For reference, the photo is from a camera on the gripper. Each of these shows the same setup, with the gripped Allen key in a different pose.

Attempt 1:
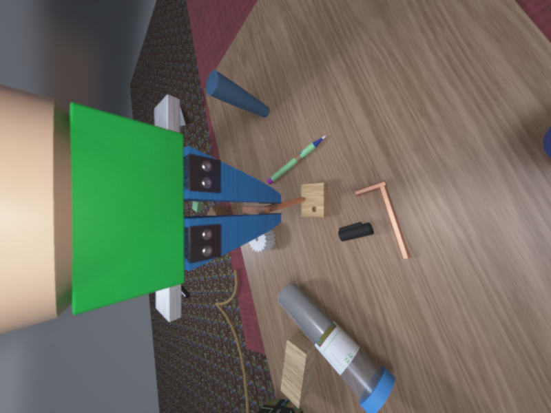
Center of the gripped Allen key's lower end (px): [303, 199]
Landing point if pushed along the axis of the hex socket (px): [308, 199]

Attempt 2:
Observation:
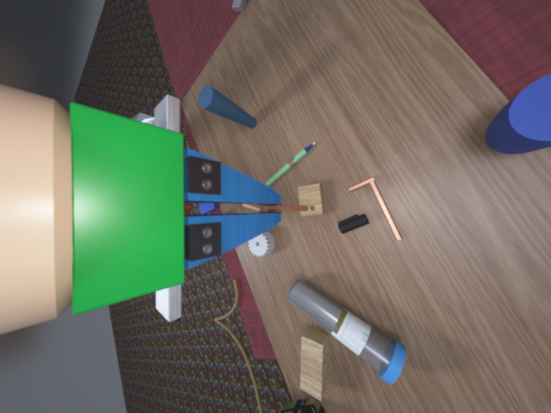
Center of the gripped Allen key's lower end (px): [306, 208]
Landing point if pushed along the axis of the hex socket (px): [315, 207]

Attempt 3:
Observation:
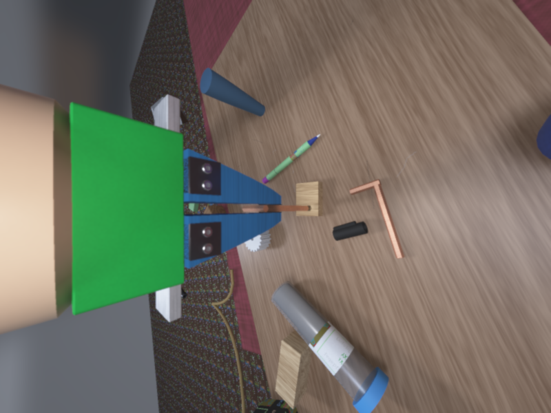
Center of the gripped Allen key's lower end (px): [306, 208]
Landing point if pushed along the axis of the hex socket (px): [308, 208]

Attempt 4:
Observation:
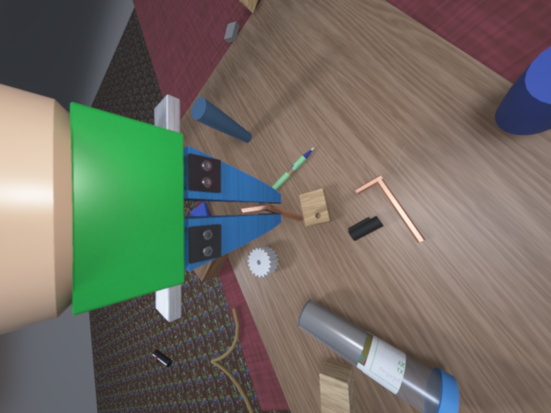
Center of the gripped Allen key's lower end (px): [300, 218]
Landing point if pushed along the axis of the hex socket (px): [304, 218]

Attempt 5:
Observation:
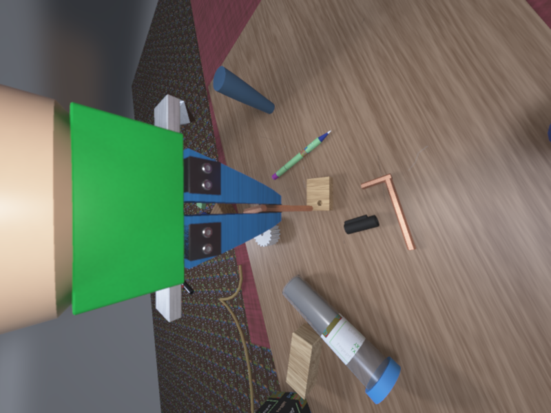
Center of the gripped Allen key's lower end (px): [311, 208]
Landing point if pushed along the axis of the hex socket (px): [319, 208]

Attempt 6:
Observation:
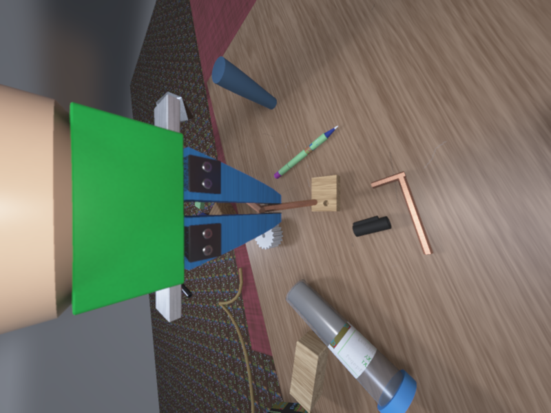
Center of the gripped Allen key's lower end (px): [315, 202]
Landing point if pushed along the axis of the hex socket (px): [320, 202]

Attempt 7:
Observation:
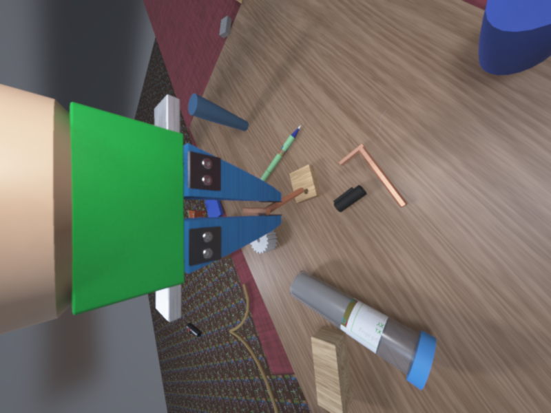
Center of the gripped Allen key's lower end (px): [301, 189]
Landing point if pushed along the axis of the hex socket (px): [308, 190]

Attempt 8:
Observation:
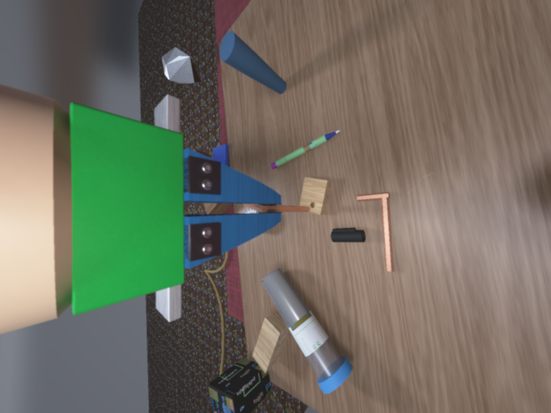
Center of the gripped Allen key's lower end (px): [307, 209]
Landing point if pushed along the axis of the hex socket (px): [311, 209]
